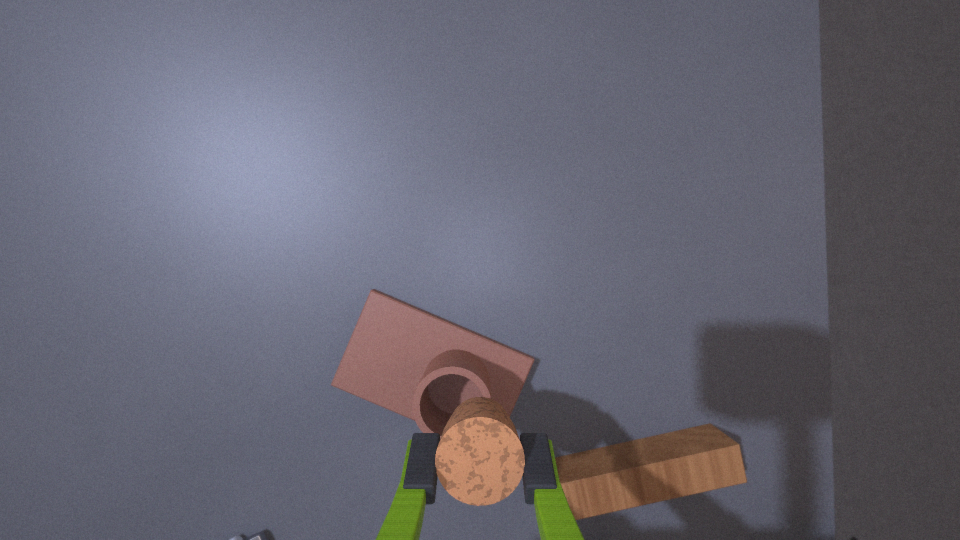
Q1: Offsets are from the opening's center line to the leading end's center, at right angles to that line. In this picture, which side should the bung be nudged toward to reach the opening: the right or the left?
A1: It should be nudged toward the left.

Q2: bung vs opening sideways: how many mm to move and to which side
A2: 11.3 mm, left

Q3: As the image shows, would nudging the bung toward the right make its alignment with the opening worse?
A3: Yes

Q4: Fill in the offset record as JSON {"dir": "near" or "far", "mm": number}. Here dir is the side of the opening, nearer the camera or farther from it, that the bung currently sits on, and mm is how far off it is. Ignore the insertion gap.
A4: {"dir": "far", "mm": 0.8}

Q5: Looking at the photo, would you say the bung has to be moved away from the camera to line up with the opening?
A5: No

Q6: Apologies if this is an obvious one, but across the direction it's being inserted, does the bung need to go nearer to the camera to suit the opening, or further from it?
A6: nearer
